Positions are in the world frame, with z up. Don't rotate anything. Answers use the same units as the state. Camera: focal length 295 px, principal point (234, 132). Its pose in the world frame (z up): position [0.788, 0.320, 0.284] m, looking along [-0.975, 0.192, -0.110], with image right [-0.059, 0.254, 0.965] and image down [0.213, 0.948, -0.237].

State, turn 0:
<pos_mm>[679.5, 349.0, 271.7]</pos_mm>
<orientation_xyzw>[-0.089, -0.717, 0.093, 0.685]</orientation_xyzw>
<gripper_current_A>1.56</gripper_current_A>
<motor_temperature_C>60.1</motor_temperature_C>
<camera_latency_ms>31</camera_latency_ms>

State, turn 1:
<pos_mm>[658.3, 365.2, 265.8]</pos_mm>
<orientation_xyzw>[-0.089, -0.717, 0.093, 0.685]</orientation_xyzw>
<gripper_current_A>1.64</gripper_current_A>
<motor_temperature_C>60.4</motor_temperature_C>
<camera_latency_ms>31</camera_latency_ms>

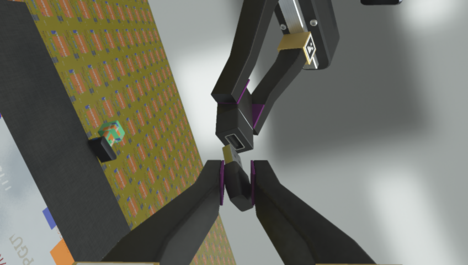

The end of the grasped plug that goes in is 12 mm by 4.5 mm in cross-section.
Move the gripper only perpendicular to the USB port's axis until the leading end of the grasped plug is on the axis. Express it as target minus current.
[-2.7, 3.7, 0.8]
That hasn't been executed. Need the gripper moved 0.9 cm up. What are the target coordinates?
[658.3, 365.2, 274.8]
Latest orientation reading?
[-0.089, -0.717, 0.093, 0.685]
